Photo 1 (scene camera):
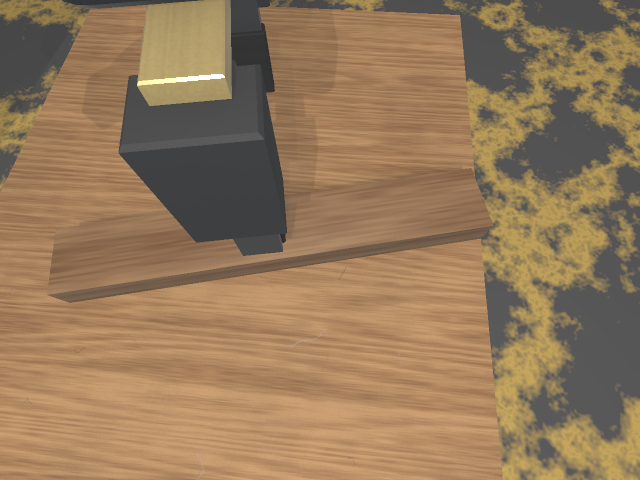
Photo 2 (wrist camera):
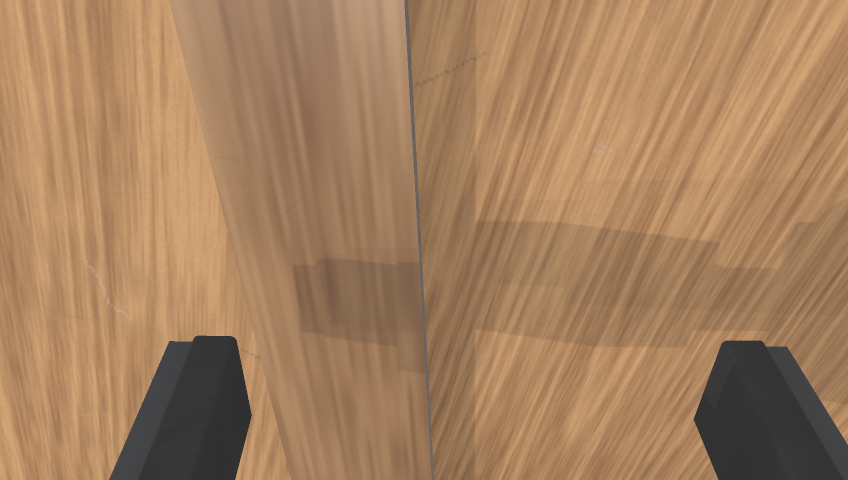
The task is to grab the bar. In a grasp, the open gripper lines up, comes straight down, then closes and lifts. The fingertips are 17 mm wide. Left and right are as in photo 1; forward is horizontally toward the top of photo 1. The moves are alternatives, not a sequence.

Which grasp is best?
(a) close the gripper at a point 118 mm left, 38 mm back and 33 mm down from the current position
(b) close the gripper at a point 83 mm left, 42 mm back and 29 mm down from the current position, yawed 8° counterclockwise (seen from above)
(b)

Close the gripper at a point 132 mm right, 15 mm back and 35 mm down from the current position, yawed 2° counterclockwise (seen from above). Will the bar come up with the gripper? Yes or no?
No

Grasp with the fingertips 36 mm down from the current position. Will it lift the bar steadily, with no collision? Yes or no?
No

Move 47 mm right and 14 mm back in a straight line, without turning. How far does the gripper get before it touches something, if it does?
All the way

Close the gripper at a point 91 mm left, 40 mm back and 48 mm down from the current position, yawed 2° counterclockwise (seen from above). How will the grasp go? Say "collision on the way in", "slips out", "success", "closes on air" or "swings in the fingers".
collision on the way in

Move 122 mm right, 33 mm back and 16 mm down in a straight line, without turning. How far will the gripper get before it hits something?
All the way

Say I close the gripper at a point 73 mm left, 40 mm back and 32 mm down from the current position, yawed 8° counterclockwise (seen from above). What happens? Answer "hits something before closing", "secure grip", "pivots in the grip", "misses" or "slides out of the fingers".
secure grip

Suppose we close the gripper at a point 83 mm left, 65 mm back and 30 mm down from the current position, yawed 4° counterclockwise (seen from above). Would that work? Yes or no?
No
